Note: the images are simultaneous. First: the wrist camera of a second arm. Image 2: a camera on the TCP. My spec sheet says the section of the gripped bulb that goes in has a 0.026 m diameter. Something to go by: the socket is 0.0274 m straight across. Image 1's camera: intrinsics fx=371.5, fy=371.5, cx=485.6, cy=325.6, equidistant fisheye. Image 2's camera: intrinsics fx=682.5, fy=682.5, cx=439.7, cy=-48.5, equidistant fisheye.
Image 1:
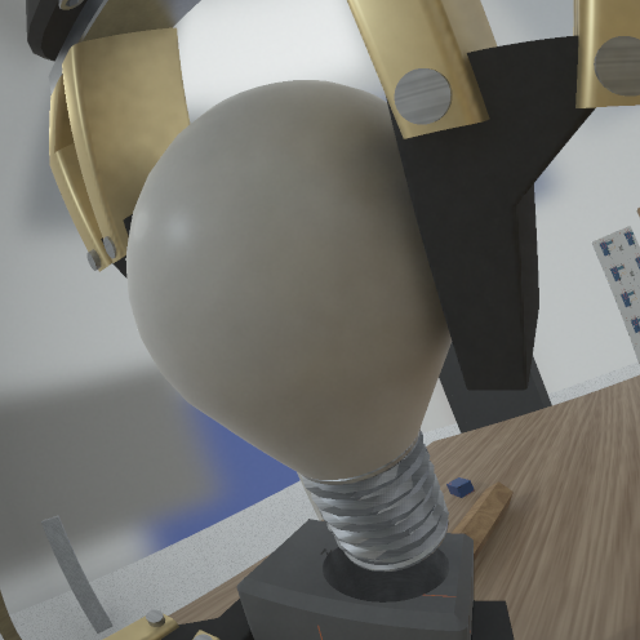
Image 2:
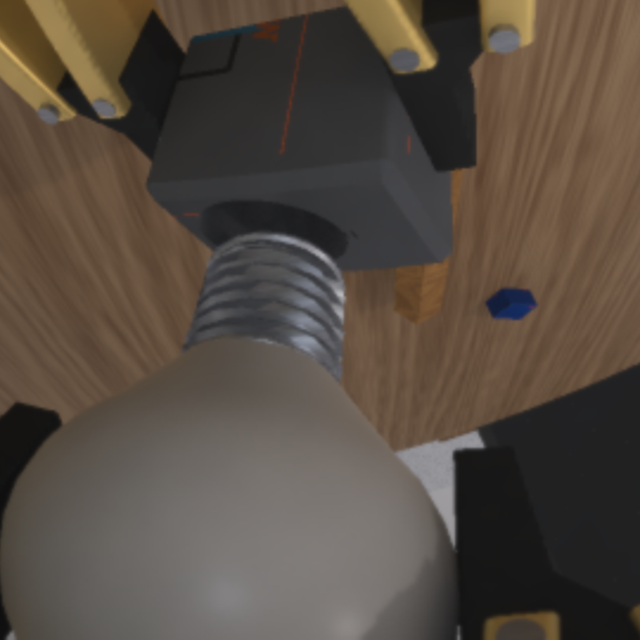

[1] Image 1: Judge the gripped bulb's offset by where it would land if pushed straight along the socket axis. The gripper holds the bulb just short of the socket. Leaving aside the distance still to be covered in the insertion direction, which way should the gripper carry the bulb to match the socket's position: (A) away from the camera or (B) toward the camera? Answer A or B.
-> B

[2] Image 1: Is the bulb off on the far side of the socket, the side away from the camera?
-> Yes

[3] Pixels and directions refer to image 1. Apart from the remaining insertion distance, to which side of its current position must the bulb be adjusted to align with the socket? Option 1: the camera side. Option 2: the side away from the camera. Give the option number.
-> 1

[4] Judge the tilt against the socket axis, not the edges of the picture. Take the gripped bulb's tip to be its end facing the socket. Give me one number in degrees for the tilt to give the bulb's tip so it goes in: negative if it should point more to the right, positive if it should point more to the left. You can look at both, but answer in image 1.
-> +15°

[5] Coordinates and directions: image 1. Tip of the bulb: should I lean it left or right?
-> Left.

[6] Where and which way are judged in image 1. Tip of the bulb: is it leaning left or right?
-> Right.

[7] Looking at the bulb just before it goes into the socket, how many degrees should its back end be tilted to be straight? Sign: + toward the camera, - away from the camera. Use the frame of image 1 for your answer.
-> -18°

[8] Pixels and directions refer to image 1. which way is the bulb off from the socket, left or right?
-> right

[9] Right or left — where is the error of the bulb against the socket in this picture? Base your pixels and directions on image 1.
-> Right

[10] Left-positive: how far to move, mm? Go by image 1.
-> 2.8 mm
